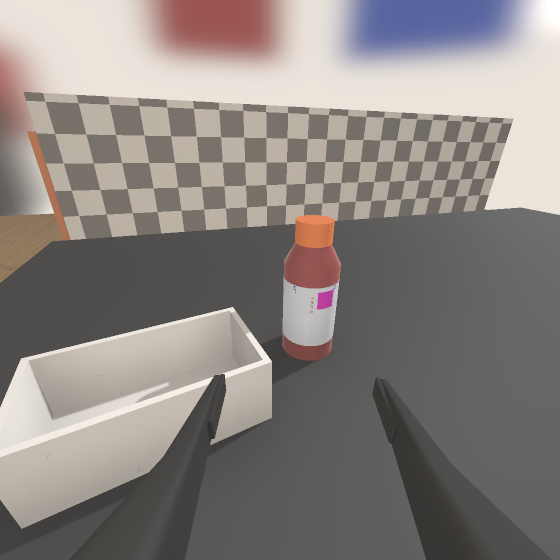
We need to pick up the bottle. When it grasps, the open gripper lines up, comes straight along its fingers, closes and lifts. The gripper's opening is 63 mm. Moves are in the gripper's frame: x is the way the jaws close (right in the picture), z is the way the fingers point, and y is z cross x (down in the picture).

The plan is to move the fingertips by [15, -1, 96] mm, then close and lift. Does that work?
No

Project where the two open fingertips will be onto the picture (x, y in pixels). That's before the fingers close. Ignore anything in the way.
[270, 281] and [356, 283]

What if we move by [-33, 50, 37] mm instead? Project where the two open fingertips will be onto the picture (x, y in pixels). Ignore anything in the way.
[190, 396] and [291, 398]

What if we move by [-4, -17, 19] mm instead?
[221, 322] and [358, 325]

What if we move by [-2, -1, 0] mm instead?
[221, 379] and [370, 382]

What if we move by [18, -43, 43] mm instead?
[273, 252] and [400, 255]

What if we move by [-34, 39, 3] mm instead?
[164, 433] and [290, 436]

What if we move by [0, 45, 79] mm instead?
[250, 347] and [334, 349]

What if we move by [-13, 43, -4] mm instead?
[203, 454] and [334, 457]
